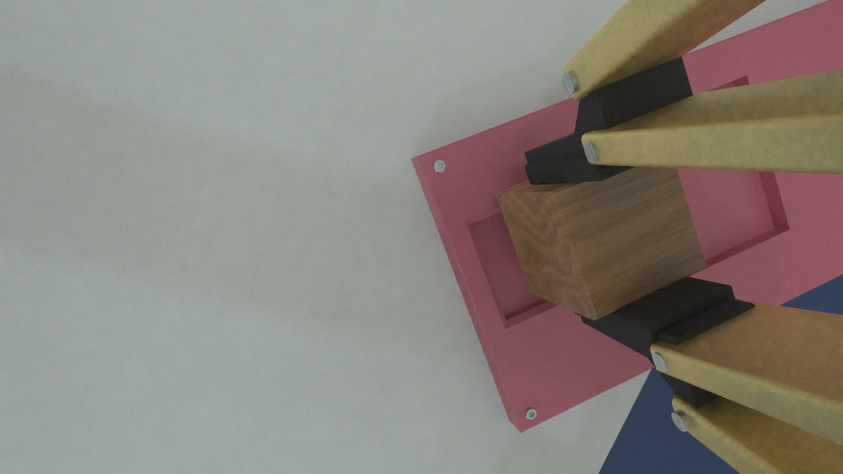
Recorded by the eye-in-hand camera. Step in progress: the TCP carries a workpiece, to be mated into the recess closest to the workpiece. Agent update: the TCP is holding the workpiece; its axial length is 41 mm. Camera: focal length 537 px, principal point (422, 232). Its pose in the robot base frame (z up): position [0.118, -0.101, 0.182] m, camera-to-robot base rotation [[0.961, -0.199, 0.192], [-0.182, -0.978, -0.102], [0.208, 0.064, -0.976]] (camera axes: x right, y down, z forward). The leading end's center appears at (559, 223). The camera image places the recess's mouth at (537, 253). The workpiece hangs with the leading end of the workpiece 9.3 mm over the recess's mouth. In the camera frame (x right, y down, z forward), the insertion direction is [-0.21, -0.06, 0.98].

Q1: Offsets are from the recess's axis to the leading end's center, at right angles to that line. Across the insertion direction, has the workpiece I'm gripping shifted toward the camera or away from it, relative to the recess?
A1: It has shifted away from the camera.
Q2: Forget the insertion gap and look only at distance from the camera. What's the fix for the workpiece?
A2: Move it toward the camera.
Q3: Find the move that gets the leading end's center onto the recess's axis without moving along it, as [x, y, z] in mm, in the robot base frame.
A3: [-5.3, -9.8, 0.0]
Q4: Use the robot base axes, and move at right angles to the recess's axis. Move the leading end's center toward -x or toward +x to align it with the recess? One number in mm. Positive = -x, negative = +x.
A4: 5.3
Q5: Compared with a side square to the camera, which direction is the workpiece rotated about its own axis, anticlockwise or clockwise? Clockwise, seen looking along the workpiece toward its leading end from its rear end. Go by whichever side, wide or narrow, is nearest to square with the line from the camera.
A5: anticlockwise
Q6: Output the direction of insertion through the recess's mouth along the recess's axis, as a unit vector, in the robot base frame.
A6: [0.00, 0.00, -1.00]
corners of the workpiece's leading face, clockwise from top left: (497, 194), (587, 158), (618, 251), (531, 290)
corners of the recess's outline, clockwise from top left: (472, 224), (566, 186), (598, 281), (508, 321)
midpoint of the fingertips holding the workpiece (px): (585, 226)
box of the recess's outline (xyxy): [472, 186, 598, 321]
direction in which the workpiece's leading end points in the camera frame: [-0.21, -0.06, 0.98]
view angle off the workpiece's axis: 26.4°
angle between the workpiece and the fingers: 0.1°
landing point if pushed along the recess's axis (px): (547, 222)
